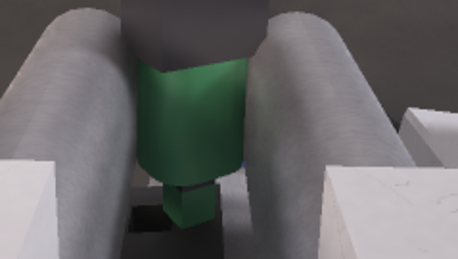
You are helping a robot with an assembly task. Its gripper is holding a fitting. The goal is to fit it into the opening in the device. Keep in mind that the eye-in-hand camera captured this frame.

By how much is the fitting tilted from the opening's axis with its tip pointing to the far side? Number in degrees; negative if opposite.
-4

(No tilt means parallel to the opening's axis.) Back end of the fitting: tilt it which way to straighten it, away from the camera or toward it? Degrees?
Toward the camera, 4°

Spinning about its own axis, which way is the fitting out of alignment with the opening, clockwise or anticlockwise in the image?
It's out anticlockwise.

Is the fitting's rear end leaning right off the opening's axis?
yes

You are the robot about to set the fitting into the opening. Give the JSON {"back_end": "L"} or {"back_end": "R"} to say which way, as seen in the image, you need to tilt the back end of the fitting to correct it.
{"back_end": "L"}

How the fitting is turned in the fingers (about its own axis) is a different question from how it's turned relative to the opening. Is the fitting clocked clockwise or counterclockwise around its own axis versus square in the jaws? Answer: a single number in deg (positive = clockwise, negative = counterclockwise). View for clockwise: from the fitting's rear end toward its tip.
-31

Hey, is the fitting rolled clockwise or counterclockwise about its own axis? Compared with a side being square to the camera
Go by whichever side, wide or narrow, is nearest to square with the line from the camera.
counterclockwise

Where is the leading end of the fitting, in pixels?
[188, 215]

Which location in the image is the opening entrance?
[151, 218]

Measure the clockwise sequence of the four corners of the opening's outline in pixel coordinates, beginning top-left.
[131, 206], [173, 203], [171, 231], [127, 233]

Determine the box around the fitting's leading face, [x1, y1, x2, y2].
[162, 201, 214, 230]

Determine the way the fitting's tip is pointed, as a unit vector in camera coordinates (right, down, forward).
[-0.02, 0.98, 0.21]

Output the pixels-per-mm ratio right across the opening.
8.3

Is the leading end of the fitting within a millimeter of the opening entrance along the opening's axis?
yes

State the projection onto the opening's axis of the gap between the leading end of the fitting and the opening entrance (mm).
0.4 mm

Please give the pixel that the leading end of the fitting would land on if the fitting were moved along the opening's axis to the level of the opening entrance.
[188, 217]

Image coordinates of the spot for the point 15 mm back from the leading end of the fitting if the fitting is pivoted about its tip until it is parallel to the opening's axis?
[179, 102]

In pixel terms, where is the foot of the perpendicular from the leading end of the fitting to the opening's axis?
[150, 215]
